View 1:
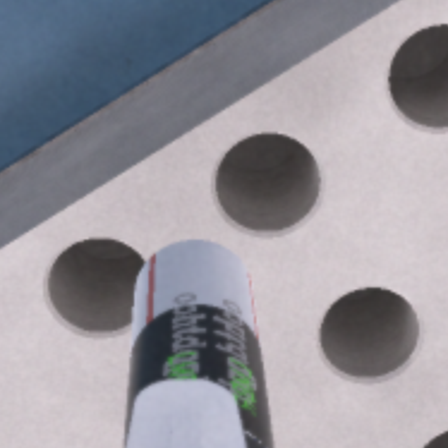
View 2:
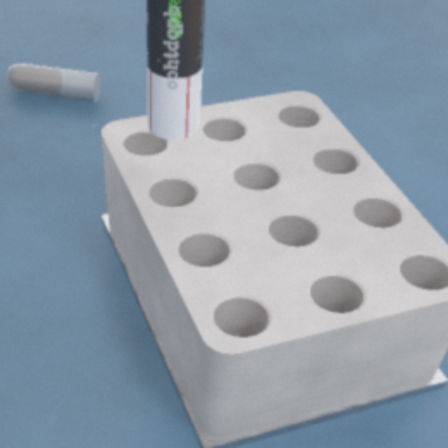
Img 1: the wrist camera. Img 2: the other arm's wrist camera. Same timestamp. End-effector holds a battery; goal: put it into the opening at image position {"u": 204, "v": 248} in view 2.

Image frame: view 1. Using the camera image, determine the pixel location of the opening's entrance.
[100, 287]

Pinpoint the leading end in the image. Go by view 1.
[194, 292]

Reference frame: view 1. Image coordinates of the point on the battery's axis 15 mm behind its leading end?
[195, 339]

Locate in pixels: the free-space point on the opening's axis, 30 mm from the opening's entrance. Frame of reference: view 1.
[88, 366]

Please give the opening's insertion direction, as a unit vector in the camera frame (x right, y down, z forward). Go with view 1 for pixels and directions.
[-0.08, -0.31, 0.95]

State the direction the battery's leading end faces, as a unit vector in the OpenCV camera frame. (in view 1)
[-0.08, -0.31, 0.95]

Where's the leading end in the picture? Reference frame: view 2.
[173, 126]

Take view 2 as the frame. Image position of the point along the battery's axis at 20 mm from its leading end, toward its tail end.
[174, 71]

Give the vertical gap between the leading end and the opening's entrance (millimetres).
37.7

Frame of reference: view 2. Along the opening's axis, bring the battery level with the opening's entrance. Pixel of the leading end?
[172, 213]

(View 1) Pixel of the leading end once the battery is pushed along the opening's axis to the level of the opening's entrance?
[191, 203]

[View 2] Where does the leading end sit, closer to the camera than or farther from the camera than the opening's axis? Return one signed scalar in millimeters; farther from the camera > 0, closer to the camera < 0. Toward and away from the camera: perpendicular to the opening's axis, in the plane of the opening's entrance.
20.3

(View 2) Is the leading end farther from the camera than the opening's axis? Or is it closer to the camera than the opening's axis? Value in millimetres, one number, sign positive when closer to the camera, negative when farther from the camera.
-20.3

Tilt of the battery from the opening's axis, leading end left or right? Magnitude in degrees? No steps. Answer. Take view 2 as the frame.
0.5° left

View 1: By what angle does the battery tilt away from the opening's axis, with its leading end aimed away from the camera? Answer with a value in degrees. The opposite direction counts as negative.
-0.5

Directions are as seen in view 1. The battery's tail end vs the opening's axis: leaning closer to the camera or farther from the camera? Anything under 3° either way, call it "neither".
neither
